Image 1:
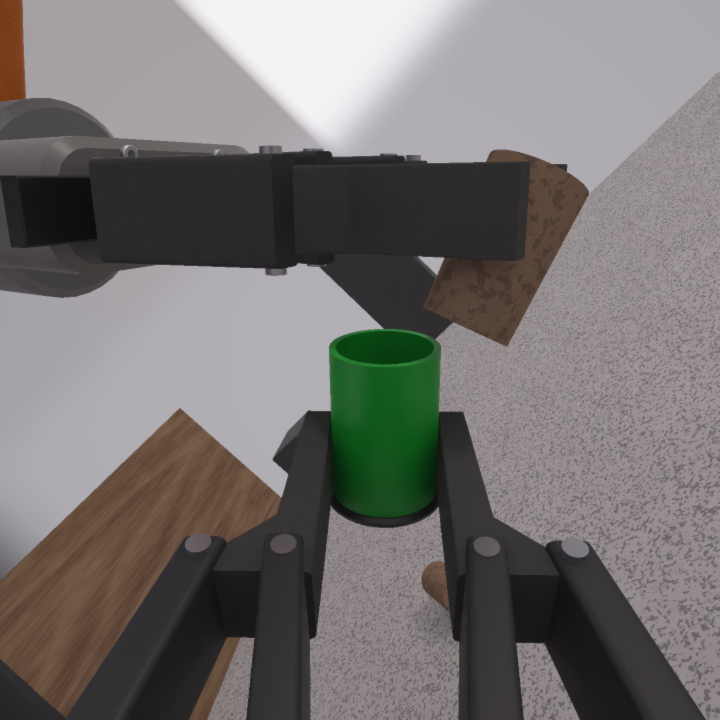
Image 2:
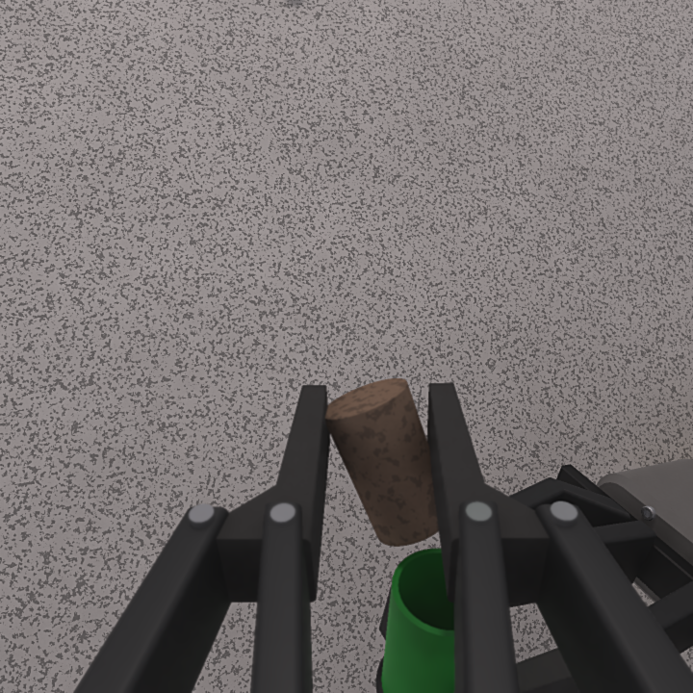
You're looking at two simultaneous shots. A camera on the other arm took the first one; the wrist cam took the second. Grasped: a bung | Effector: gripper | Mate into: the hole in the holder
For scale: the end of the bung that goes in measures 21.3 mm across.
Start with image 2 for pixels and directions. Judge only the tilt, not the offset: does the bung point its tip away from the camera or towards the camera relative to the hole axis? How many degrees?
Towards, 12°
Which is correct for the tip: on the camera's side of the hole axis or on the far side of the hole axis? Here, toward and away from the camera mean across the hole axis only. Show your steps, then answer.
Image 2: tip at [413, 522], hole at [444, 589]
Image 1: tip at [464, 327], hole at [384, 346]
Let g be the gap along the axis, d the offset away from image 2's camera, and s the offset to the right in image 2
s ≈ -9.8 mm
In image 2 it looks 13.9 mm out along the axis: 0.65 g + 0.76 d + 0.04 s = 13.9
In image 1 it looks 4.2 mm out along the axis: 0.94 g - 0.21 d - 0.26 s = 4.2
Solving: g = 5.0 mm, d = 14.5 mm
So: Far side
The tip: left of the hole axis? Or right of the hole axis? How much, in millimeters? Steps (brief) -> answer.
Tip at [413, 522], hole at [444, 589]
Gap along the axis ≈ 5.0 mm
Pushed straight in, it lands at [411, 536]
Its miss has a component of 39.8 px left
Scale that way ≈ 4.08 px/mm
Offset = 39.8 / 4.08 = 9.8 mm
So: Left, 9.8 mm
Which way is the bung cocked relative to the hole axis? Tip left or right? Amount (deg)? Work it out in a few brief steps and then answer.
Tip at [413, 522]
30 mm back along its center line: [372, 418]
If it were straight, that would be at [425, 427]
The difference has a component of 55.8 px left
At about 4.16 px/mm, that's 55.8 / 4.16 = 13.4 mm
Its tail end leans asin(13.4 / 30) = 27° that way, so its tip points right
So: Right, 27°
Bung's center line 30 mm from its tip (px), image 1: [526, 199]
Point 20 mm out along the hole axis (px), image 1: [384, 258]
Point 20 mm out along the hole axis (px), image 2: [454, 527]
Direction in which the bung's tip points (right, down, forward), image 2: [0.36, 0.91, 0.18]
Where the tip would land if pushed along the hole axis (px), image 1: [463, 348]
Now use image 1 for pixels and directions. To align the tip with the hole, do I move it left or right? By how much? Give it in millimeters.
Left, 17.5 mm
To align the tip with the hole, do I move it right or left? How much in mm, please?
Left, 17.5 mm
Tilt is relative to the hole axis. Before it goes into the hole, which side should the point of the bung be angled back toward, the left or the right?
It should be angled back toward the right.
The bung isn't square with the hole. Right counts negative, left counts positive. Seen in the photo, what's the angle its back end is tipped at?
-24°
